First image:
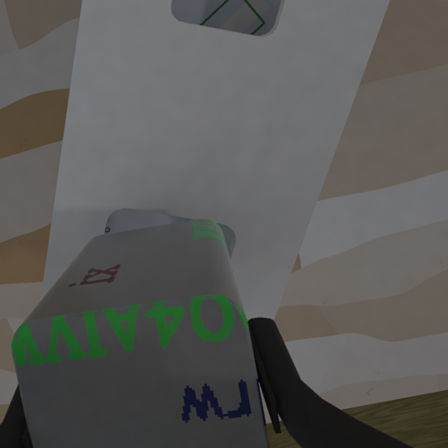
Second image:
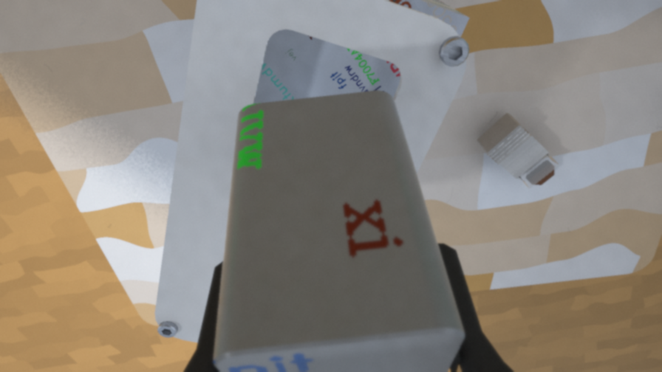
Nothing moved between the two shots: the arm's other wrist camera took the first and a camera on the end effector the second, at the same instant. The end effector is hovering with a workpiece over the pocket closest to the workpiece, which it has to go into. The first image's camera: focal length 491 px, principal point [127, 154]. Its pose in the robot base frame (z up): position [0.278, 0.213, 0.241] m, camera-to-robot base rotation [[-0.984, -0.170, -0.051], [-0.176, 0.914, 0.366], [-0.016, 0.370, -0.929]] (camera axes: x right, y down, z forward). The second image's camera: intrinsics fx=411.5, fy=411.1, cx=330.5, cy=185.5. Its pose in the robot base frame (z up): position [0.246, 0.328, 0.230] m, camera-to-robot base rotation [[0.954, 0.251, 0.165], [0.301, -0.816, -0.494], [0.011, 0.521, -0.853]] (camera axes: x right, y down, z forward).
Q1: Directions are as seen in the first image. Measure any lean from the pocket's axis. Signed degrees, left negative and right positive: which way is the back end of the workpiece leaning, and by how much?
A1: -4.9°
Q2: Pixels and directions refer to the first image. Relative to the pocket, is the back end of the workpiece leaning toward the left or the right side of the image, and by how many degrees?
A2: Toward the left side, 4.9 degrees
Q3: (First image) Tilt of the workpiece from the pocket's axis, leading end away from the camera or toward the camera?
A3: Away
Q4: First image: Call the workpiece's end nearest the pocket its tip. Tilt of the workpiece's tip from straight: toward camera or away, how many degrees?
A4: Away, 17.7°
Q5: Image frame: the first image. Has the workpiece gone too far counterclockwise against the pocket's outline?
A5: Yes
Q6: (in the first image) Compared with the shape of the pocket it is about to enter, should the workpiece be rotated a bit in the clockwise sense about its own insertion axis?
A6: Yes
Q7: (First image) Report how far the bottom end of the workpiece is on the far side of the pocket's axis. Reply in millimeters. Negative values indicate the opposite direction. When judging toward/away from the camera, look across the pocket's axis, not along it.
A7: -4.4
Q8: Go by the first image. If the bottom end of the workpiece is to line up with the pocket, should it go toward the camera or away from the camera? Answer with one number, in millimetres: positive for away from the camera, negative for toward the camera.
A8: 4.4
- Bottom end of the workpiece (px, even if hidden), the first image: [162, 294]
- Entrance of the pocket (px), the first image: [162, 271]
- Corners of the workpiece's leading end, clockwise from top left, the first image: [84, 239], [218, 217], [242, 351], [109, 367]
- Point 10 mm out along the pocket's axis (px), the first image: [163, 294]
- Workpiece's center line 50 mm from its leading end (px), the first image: [142, 422]
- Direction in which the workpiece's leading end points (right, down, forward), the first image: [0.13, -0.08, 0.99]
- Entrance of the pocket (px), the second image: [321, 111]
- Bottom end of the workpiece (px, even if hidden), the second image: [321, 153]
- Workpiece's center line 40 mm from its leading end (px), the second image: [337, 317]
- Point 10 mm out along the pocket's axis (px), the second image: [320, 126]
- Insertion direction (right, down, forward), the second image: [-0.01, -0.52, 0.85]
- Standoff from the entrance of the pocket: 15.7 mm
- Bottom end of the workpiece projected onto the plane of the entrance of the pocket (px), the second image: [322, 127]
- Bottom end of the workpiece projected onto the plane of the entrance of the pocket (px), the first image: [159, 257]
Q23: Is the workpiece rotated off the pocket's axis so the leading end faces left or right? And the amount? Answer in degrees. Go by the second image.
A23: Left, 4.9 degrees
